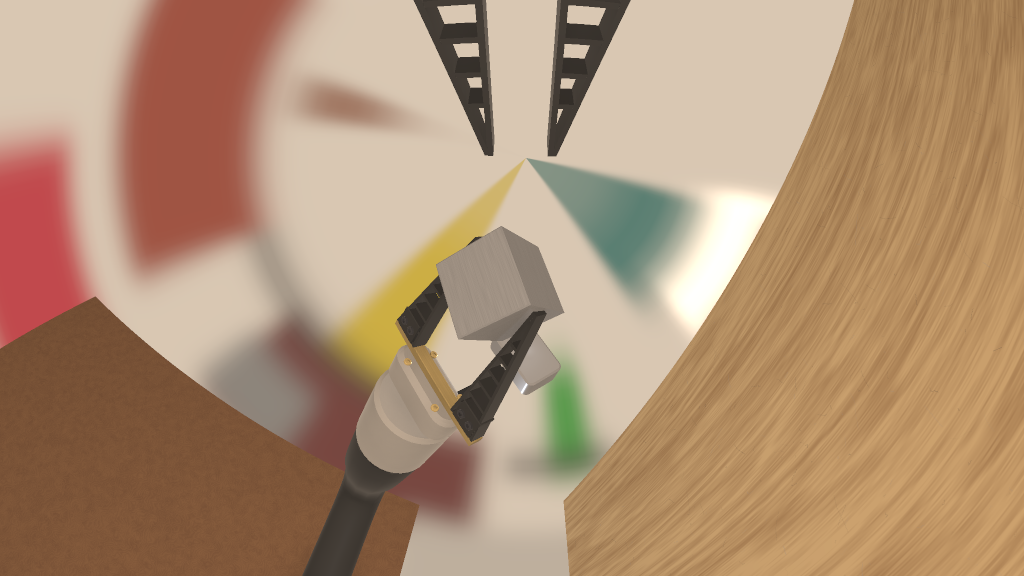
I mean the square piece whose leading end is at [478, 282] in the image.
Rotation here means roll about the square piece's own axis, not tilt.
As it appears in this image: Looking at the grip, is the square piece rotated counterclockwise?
no
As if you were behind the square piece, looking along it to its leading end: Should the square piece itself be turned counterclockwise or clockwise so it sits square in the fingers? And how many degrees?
clockwise, 17°
